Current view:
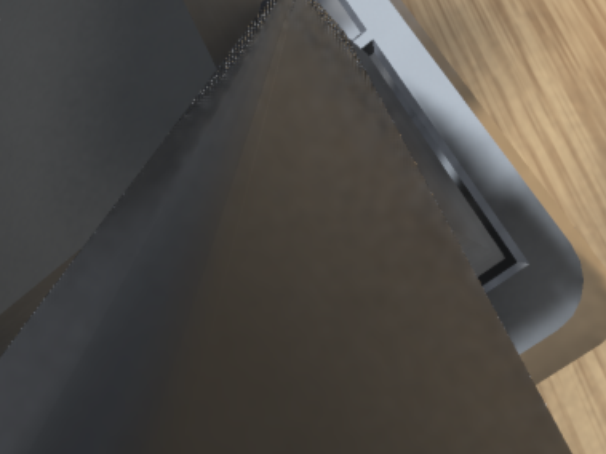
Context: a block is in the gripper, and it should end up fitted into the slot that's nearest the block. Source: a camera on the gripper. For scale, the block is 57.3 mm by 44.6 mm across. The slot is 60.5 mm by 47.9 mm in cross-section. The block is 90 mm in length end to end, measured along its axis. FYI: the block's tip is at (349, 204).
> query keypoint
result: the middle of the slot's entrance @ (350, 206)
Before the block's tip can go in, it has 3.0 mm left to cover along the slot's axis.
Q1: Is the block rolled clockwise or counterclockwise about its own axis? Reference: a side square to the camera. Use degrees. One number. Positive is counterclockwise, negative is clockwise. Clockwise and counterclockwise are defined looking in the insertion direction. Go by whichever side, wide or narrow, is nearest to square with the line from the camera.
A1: -32.8
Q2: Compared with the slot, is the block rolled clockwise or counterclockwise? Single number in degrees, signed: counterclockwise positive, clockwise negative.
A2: 0.0
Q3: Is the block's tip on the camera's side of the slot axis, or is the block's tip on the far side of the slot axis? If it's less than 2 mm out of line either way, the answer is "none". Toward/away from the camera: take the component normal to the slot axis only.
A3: none
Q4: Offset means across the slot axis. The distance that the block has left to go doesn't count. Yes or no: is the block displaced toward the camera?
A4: Yes
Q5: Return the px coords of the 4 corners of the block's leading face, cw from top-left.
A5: (230, 164), (367, 54), (505, 257), (328, 378)
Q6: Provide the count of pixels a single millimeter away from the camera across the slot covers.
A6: 3.9
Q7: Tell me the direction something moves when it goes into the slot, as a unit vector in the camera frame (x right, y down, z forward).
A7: [0.51, 0.35, 0.78]
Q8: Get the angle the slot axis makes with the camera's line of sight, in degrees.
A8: 29.5
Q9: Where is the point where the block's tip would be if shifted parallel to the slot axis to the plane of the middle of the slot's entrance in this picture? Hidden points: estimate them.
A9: (355, 207)
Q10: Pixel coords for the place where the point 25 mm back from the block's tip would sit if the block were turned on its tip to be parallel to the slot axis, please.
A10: (292, 178)
